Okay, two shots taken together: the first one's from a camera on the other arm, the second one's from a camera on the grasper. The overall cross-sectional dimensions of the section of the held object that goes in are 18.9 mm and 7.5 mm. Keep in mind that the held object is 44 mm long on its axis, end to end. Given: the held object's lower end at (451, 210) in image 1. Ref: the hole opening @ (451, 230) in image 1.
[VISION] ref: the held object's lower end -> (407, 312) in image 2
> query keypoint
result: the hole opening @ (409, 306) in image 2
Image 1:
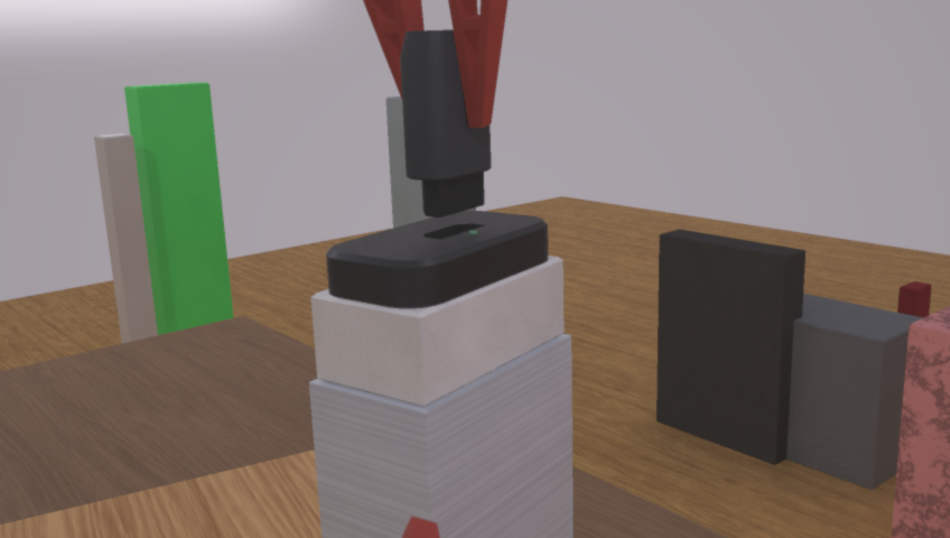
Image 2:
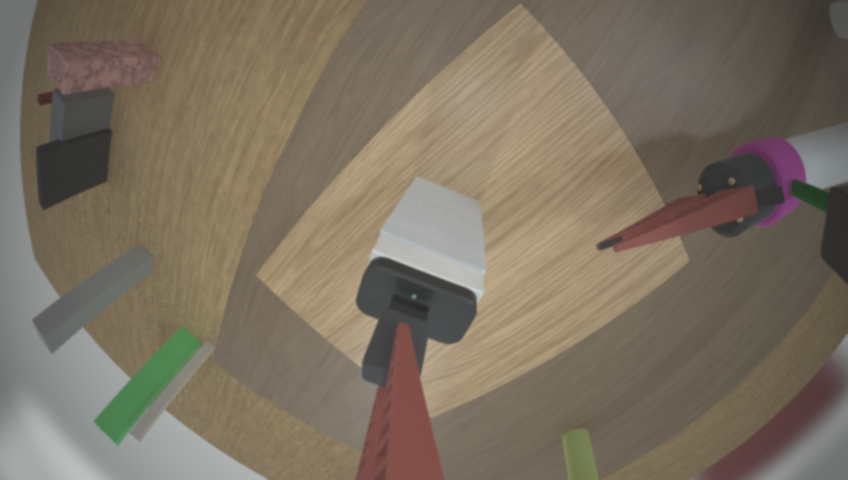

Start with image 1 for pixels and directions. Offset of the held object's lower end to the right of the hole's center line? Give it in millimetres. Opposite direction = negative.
0
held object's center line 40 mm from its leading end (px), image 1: (444, 48)
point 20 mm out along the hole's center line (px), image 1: (448, 152)
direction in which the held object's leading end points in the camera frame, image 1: [0.03, 0.97, 0.25]
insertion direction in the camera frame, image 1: [0.03, 0.97, 0.25]
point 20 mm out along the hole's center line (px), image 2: (402, 332)
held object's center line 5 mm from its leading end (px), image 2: (405, 318)
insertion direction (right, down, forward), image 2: [0.14, -0.40, 0.91]
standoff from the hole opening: 5 mm
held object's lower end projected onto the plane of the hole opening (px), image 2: (409, 306)
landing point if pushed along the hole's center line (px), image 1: (452, 230)
